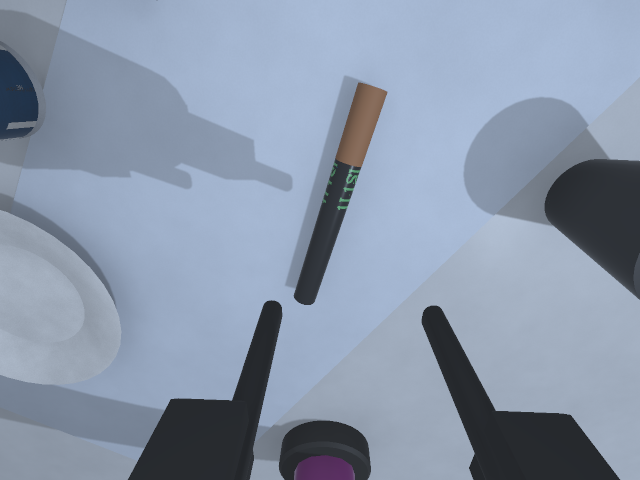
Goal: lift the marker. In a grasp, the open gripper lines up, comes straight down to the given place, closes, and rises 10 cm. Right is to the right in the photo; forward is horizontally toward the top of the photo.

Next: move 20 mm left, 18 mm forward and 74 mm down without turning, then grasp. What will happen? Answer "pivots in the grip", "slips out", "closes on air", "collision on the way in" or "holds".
closes on air

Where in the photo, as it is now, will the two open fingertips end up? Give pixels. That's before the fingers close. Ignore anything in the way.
(264, 202) and (354, 204)

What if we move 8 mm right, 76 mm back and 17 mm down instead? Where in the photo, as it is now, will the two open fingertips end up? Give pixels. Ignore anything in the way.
(309, 404) and (406, 408)

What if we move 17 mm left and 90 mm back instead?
(257, 451) and (360, 455)

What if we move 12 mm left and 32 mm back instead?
(258, 370) and (381, 374)

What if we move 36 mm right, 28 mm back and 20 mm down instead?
(366, 331) and (477, 335)

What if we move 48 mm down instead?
(296, 251) and (395, 254)

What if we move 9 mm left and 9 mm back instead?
(262, 329) and (395, 333)

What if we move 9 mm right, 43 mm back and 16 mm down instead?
(310, 360) and (418, 363)

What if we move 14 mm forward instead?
(280, 279) and (427, 283)
